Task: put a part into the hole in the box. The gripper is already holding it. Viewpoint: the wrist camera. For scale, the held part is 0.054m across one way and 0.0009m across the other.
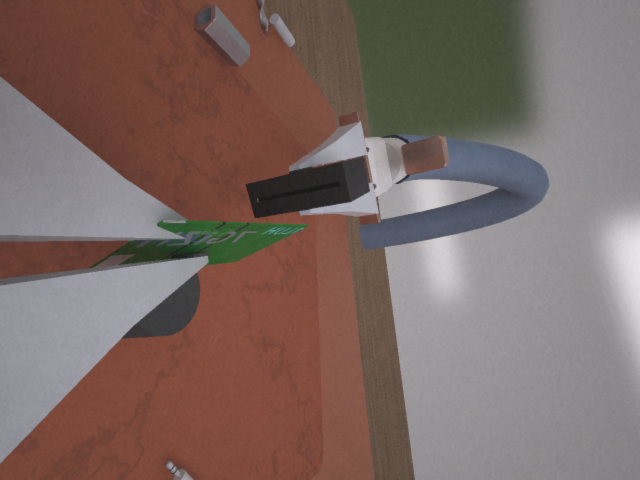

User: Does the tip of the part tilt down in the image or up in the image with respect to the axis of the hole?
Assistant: down
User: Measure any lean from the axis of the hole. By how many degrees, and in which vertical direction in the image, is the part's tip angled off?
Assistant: 15° down
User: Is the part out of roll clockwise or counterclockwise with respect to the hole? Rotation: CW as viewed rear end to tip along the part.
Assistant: counterclockwise
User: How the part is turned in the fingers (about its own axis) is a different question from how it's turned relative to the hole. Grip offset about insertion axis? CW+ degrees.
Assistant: -19°
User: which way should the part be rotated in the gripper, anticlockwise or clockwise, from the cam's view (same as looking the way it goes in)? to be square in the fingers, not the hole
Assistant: clockwise
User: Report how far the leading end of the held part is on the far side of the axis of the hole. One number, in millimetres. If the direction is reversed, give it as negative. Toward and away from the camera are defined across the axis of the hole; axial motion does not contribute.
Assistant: 16
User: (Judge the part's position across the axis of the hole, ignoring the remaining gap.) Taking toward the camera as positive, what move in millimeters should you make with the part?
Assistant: 16 mm
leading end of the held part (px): [270, 244]
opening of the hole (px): [295, 192]
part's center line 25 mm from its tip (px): [239, 246]
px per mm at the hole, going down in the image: 1.7
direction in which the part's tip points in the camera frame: [0.46, -0.01, 0.89]
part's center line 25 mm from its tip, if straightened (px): [242, 259]
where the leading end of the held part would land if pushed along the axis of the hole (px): [289, 233]
